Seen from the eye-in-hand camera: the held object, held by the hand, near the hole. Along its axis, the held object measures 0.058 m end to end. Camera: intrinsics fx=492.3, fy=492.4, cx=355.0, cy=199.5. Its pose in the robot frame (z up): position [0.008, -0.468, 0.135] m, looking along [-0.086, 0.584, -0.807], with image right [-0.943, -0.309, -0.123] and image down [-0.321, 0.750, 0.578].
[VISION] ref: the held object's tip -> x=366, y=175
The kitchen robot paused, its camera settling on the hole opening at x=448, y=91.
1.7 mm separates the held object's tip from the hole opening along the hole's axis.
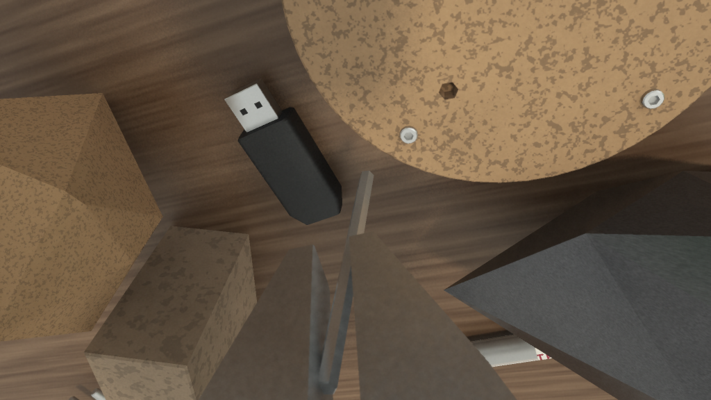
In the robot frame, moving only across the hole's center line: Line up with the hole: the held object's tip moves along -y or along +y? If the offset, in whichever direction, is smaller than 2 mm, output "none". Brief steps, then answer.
Move right ≈ 16.8 mm, along [-0.96, -0.29, 0.00]
Move farther from the camera ≈ -22.2 mm, along [-0.29, 0.96, 0.00]
y: 16.8 × -0.29 + -22.2 × 0.96 = -26.2 mm
=> -y

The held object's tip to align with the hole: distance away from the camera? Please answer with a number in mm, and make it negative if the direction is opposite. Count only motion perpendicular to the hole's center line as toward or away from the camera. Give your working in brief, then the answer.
Leading end at x=366, y=175, hole at x=448, y=91
Gap along the axis ≈ 1.7 mm
Pushed straight in, it lands at x=367, y=171
Its miss has a component of 86.4 px farther from the camera
Scale that way ≈ 3.89 px/mm
Offset = 86.4 / 3.89 = 22.2 mm
=> -22.2

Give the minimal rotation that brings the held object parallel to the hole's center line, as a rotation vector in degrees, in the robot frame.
[0, 0, 0]

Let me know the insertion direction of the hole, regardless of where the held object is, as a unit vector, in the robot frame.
[0.00, 0.00, -1.00]

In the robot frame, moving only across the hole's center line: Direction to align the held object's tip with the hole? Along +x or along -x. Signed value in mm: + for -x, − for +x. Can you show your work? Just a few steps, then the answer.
Move right ≈ 16.8 mm, along [-0.96, -0.29, 0.00]
Move farther from the camera ≈ -22.2 mm, along [-0.29, 0.96, 0.00]
x: 16.8 × -0.96 + -22.2 × -0.29 = -9.7 mm
=> 9.7

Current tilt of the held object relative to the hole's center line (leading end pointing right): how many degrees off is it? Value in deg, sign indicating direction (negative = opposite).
0
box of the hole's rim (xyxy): [439, 82, 458, 99]
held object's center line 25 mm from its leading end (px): x=353, y=242
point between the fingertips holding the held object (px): x=338, y=261
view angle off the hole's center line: 23°
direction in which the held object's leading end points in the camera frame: [0.12, -0.58, 0.81]
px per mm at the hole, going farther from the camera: 4.4
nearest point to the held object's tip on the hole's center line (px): x=448, y=94
